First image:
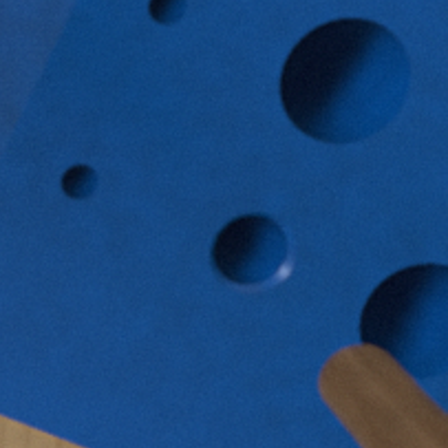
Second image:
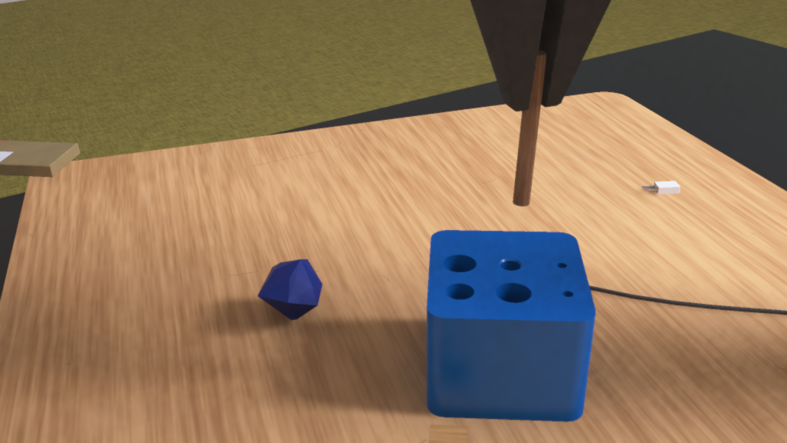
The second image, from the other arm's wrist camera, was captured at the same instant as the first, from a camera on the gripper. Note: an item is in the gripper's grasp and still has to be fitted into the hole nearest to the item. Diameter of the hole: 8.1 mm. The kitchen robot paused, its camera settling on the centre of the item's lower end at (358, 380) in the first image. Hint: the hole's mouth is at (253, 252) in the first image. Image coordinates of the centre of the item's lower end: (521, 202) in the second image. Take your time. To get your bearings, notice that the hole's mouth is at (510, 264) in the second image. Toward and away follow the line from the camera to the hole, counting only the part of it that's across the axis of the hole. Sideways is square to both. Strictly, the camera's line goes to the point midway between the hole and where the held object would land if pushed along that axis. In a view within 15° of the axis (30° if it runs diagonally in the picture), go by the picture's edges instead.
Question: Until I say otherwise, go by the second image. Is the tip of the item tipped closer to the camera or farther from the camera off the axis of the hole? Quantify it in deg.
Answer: Closer, 1°
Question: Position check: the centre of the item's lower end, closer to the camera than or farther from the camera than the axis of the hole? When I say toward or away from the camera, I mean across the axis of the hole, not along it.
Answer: Farther
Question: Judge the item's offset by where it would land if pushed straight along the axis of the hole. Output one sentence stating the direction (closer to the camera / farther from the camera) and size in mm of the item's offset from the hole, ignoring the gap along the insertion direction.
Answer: The item is 1 mm farther from the camera.
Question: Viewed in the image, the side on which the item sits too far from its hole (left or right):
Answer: Right
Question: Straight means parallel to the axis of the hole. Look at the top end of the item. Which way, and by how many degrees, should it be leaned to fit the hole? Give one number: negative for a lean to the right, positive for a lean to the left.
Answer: +2°
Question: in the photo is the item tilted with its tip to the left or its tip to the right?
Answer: left
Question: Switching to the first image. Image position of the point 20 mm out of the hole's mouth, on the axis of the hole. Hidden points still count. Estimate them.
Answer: (342, 341)
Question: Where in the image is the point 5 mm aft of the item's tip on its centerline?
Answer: (386, 412)
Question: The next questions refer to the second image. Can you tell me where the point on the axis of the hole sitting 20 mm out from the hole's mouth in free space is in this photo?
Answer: (513, 221)
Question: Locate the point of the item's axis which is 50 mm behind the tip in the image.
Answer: (534, 79)
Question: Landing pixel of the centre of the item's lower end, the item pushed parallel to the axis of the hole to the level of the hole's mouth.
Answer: (517, 263)
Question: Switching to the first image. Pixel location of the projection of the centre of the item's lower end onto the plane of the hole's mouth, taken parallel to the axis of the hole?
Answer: (228, 247)
